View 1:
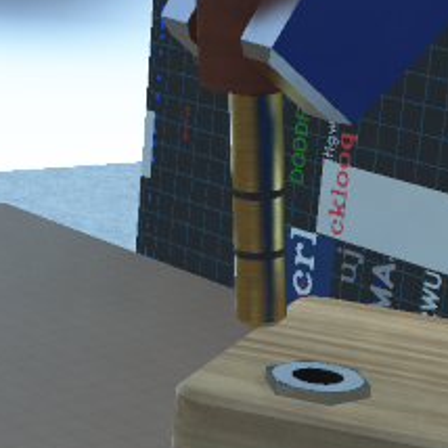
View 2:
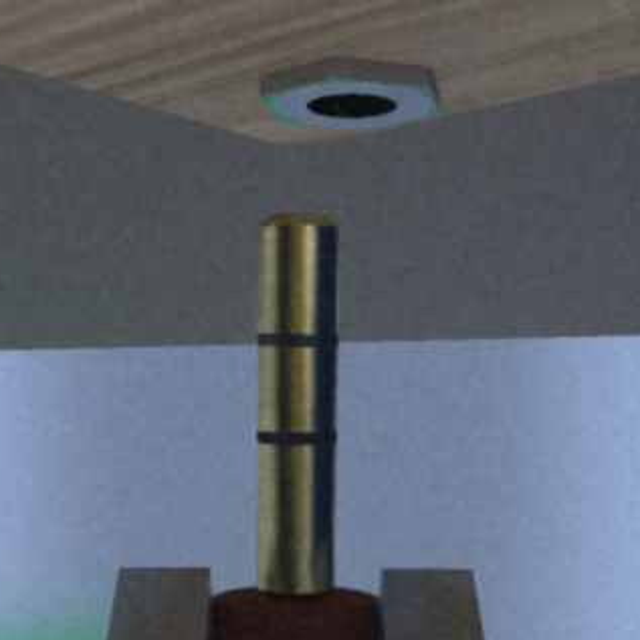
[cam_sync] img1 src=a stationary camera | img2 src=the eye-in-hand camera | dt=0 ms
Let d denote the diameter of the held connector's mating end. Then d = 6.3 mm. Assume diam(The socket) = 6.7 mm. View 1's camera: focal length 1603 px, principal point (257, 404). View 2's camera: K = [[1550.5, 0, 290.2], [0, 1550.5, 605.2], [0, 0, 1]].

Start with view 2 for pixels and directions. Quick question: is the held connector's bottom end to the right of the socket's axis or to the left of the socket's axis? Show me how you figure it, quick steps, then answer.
Tip at (298, 215), socket at (351, 105)
Gap along the axis ≈ 6.5 mm
Pushed straight in, it lands at (299, 130)
Its miss has a component of 52.3 px to the left
Scale that way ≈ 13.37 px/mm
Offset = 52.3 / 13.37 = 3.9 mm
Answer: Left
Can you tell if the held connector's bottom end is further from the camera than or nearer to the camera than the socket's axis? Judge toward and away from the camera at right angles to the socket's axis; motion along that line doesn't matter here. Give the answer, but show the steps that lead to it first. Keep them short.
View 2: tip at (298, 215), socket at (351, 105)
View 1: tip at (261, 322), socket at (318, 376)
Let g be the gap along the axis, d the offset away from view 2's camera, and s the offset to the right in view 2
s ≈ -3.9 mm
In view 2 it looks 8.0 mm out along the axis: 0.96 g + 0.27 d = 8.0
In view 1 it looks -7.7 mm across the axis (right is positive): -0.83 d + 0.56 s = -7.7
Solving: g = 6.5 mm, d = 6.6 mm
Answer: Further
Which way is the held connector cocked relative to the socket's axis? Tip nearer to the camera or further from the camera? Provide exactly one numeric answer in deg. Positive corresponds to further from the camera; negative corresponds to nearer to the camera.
-8
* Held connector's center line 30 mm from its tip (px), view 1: (255, 82)
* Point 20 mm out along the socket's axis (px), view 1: (335, 221)
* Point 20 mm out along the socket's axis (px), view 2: (349, 382)
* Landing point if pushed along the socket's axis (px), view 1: (257, 371)
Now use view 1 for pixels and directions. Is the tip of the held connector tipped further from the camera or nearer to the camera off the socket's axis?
Further
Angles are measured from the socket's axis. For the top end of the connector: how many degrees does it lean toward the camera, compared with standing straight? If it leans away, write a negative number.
+4°
